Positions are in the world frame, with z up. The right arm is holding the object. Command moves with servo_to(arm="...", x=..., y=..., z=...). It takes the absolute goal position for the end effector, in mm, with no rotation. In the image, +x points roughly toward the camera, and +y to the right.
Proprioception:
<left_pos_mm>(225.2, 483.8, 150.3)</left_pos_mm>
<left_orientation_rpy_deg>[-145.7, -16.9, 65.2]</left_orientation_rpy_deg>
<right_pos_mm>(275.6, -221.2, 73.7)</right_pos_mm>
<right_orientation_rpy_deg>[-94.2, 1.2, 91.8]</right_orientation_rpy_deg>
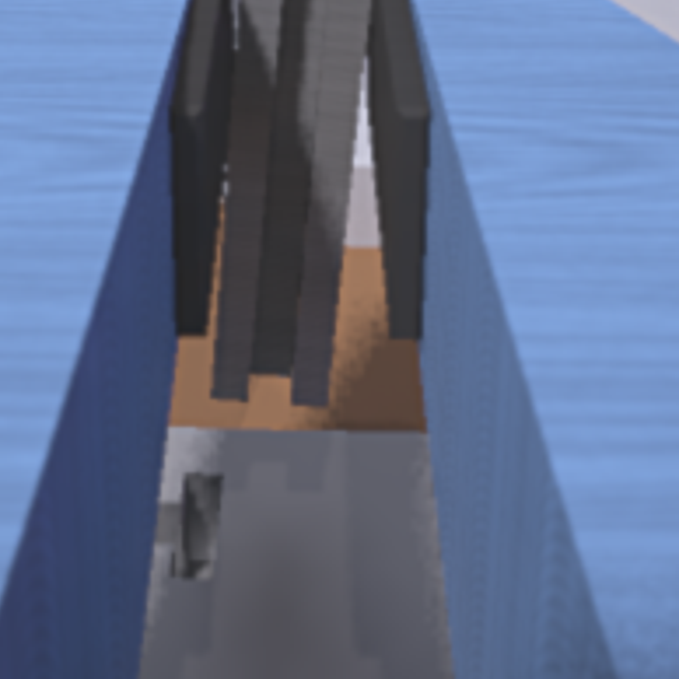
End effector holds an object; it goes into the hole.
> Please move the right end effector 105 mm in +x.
servo_to(arm="right", x=380.6, y=-221.2, z=73.7)
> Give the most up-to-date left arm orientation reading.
[-145.7, -16.9, 65.2]
